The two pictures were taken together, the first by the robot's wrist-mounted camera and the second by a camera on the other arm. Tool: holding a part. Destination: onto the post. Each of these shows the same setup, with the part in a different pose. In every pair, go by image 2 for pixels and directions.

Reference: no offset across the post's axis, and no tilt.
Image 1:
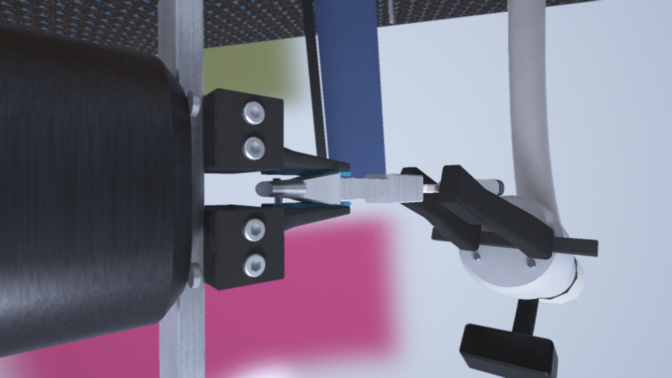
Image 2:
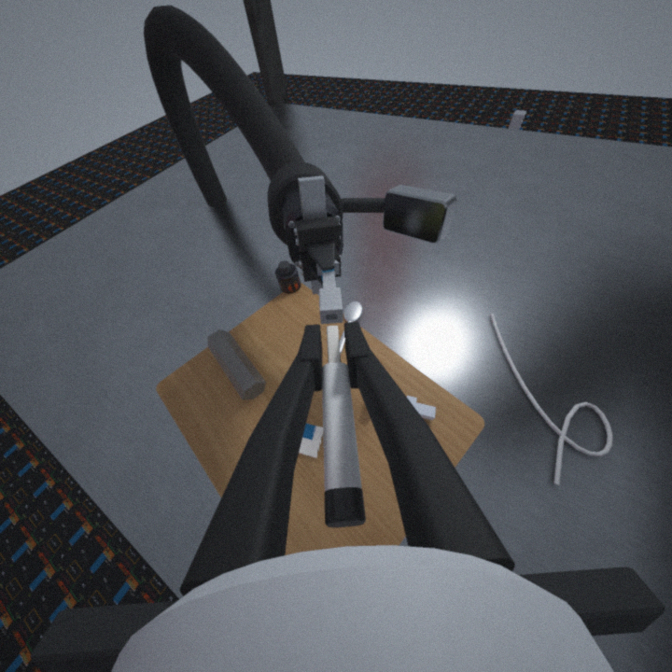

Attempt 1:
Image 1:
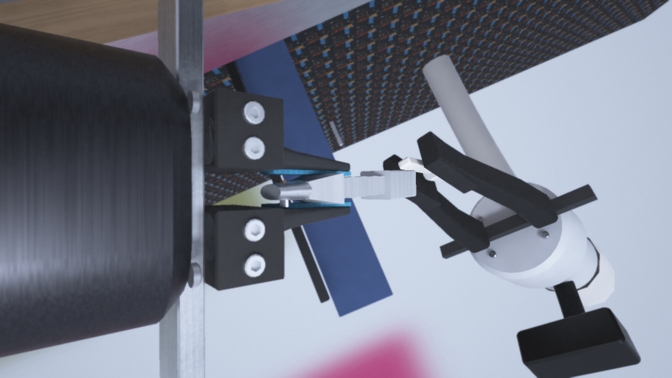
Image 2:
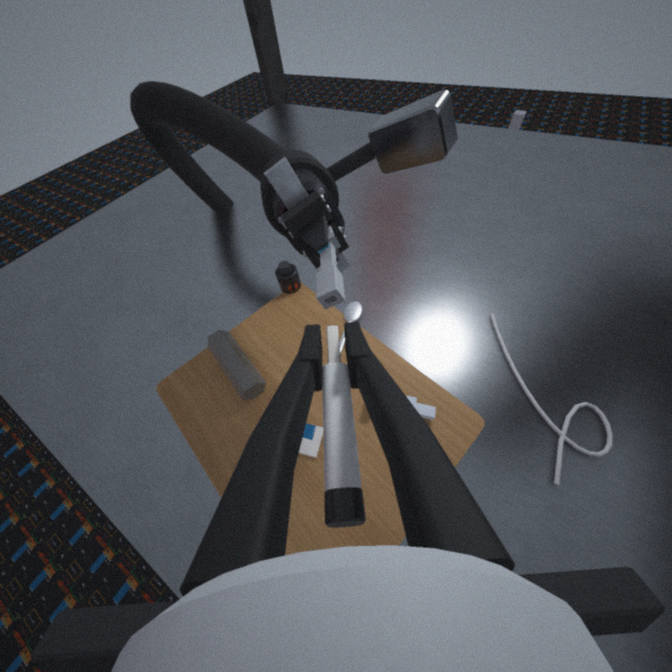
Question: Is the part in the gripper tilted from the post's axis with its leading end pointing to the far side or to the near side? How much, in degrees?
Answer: Far side, 6.1 degrees
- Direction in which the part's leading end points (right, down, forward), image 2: [0.05, 0.78, -0.62]

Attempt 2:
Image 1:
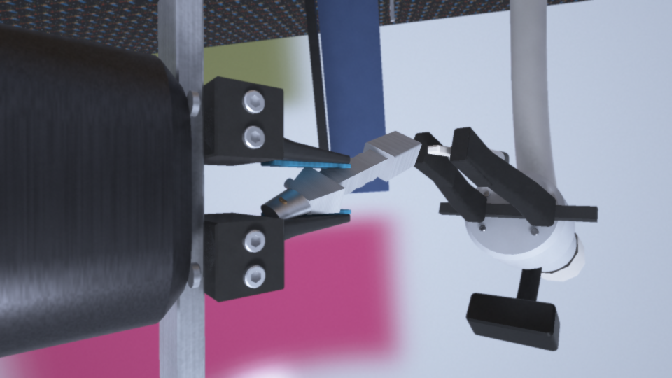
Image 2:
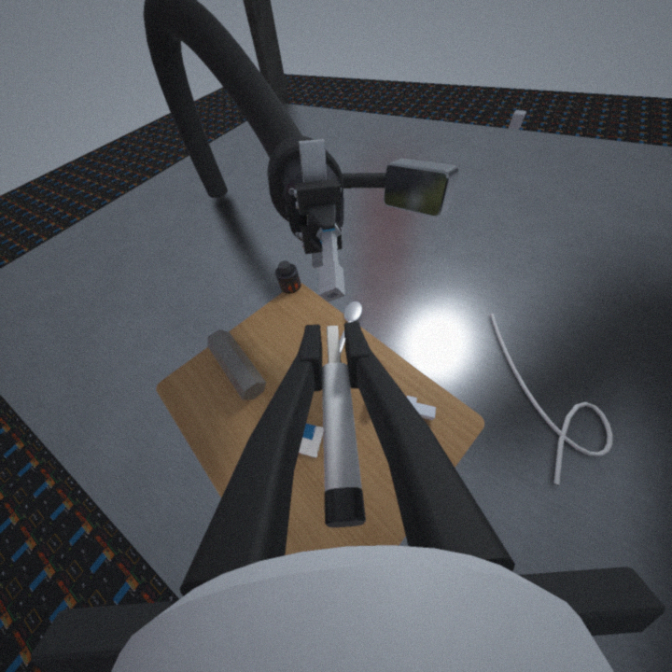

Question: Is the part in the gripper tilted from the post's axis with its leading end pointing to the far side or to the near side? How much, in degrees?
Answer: Far side, 18.6 degrees
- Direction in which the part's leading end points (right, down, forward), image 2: [0.05, 0.90, -0.44]

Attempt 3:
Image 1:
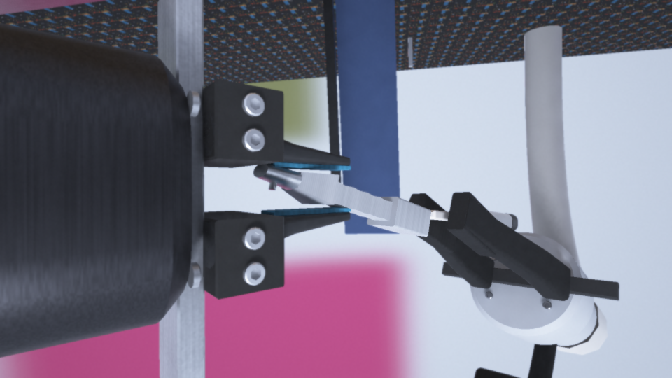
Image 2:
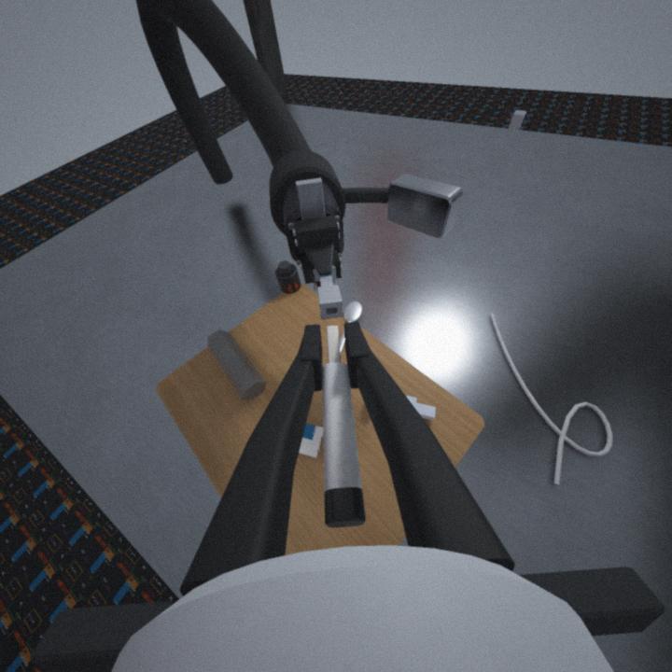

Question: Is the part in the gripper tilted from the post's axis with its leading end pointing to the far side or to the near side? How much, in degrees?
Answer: Near side, 8.8 degrees
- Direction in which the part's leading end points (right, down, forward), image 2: [0.10, 0.59, -0.80]
